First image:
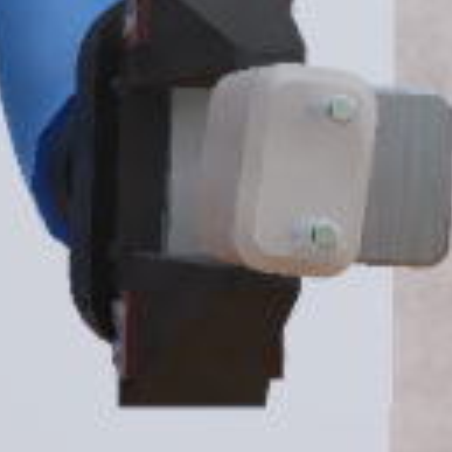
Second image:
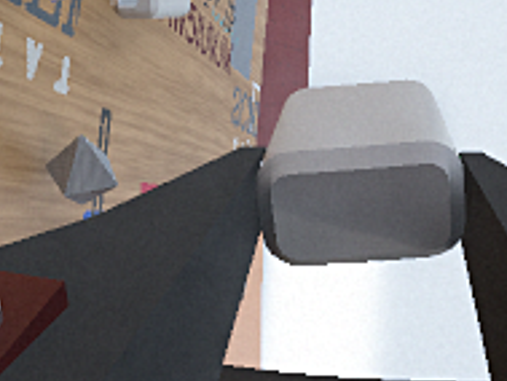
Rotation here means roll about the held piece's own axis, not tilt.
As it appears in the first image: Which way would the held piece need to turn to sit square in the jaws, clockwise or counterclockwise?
Counterclockwise
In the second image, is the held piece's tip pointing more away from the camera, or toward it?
Away
